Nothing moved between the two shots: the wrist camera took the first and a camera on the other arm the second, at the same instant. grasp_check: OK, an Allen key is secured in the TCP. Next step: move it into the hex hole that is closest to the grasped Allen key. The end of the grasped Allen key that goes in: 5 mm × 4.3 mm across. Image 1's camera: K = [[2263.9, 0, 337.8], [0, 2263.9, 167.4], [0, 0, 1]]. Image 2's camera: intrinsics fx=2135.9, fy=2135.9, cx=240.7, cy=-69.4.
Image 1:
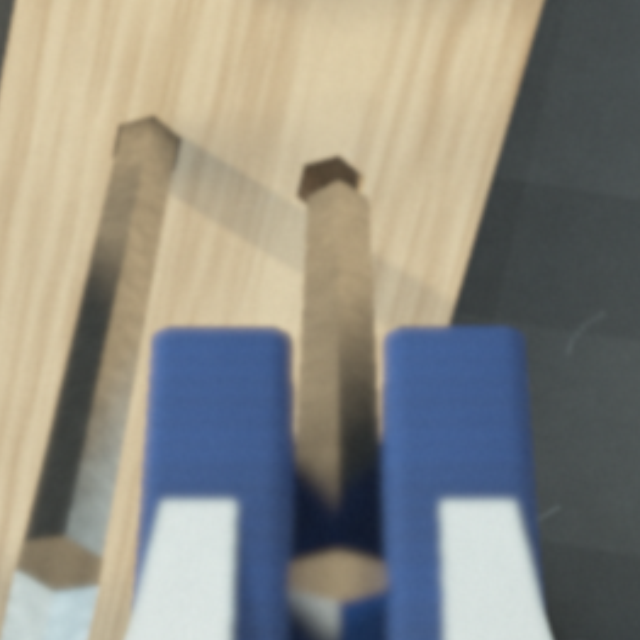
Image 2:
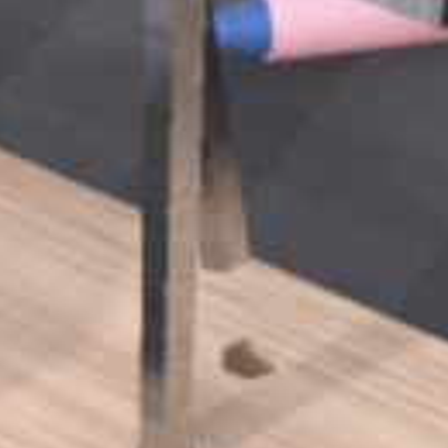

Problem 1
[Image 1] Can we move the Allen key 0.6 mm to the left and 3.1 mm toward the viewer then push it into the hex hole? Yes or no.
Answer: No. That move goes the wrong way. Swing the Allen key's rear end 10 degrees away from the viewer, pivoting on its tip. Twist it 13 degrees clockwise, as seen from its rear end. Shift the Allen key 0.6 mm to the left and 3.1 mm away from the viewer. Then slide it straight in.
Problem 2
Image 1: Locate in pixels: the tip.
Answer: (338, 213)
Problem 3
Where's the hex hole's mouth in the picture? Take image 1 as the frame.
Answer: (330, 187)
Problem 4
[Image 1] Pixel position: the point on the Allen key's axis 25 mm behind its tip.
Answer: (338, 334)
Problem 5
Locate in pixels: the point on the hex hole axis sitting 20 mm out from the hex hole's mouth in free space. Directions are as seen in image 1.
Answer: (326, 316)
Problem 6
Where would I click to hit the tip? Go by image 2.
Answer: (223, 258)
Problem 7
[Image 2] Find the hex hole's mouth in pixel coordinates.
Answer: (249, 358)
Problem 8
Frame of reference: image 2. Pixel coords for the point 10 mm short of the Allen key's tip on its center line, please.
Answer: (209, 167)
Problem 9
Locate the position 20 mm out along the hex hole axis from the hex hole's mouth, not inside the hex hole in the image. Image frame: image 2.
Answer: (258, 188)
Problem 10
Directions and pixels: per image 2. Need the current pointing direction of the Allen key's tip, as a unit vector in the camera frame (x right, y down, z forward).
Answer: [0.12, 0.86, 0.49]
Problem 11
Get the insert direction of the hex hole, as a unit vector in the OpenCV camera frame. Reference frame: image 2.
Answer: [-0.04, 0.83, 0.55]
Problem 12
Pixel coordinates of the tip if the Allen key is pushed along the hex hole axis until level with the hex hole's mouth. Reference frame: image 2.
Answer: (219, 345)
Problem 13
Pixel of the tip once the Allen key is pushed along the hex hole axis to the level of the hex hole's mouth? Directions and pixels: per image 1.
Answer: (339, 150)
